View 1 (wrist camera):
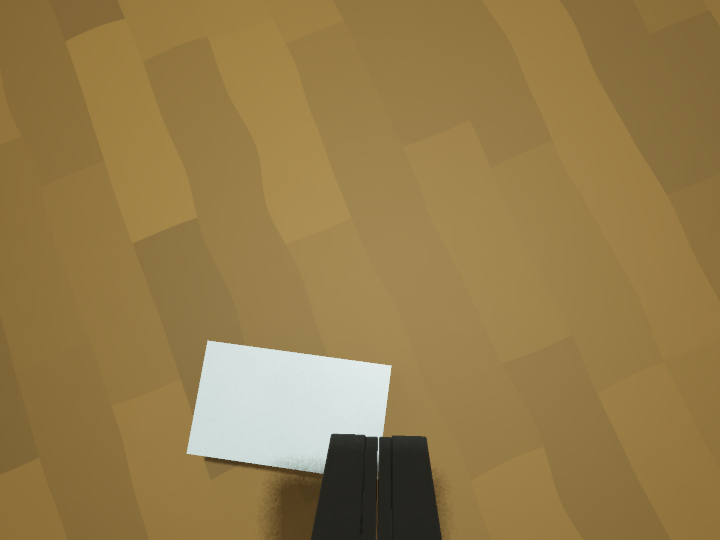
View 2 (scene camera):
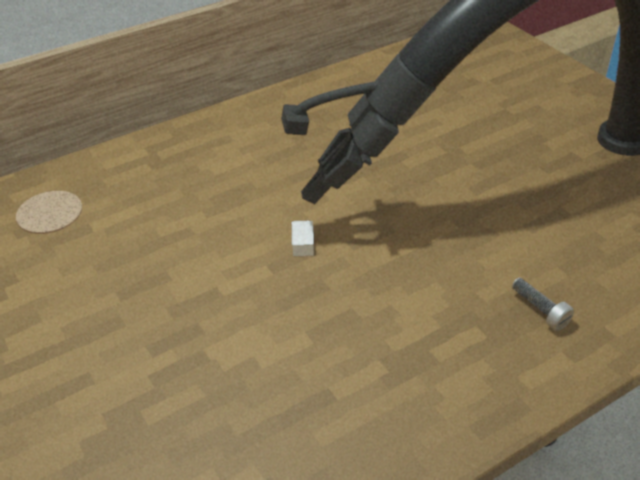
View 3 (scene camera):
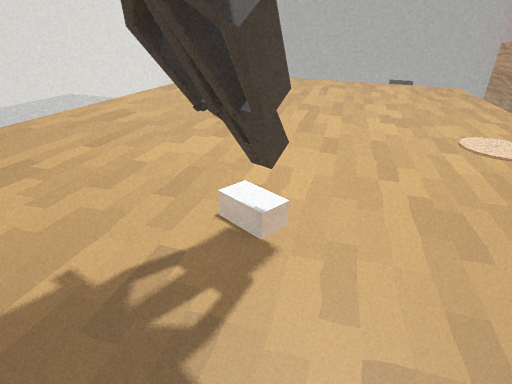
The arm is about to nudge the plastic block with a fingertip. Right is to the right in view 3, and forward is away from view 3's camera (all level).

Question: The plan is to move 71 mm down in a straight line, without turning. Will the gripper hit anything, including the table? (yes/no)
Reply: yes
